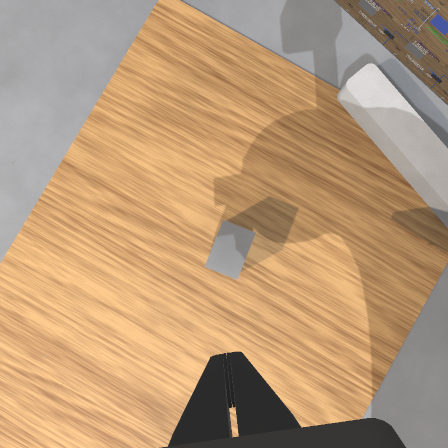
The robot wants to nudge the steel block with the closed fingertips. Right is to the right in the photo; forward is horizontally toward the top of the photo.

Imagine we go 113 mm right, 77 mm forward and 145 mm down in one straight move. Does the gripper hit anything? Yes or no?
Yes
